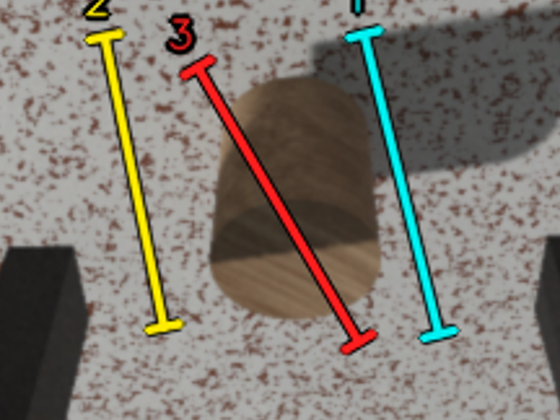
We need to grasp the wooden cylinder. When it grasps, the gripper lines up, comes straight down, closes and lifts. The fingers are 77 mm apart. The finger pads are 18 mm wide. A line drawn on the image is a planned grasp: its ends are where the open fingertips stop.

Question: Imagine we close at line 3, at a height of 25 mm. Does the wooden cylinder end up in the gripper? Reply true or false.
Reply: true
